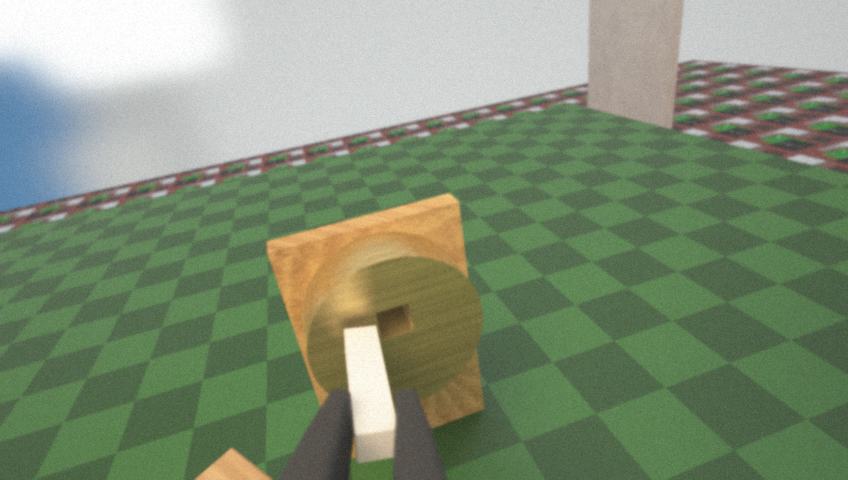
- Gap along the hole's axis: 3 mm
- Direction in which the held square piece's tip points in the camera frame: [-0.21, -0.39, 0.89]
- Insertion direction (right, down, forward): [-0.31, -0.40, 0.87]
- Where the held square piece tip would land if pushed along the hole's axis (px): (358, 332)
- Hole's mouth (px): (395, 321)
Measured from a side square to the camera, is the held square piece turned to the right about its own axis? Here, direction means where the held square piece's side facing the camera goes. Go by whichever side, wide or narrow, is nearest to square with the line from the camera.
Yes
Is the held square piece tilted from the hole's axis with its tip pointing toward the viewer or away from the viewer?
Away
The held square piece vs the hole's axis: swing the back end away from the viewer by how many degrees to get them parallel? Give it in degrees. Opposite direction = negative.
2
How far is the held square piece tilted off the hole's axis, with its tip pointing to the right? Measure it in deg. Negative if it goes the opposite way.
5
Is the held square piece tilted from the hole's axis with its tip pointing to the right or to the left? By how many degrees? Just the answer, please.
5 degrees right
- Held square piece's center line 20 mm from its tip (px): (369, 395)
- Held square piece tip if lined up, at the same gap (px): (398, 328)
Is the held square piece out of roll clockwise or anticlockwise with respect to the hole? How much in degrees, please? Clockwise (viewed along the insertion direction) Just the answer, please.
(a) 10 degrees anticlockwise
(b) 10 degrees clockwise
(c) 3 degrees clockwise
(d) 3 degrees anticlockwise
b
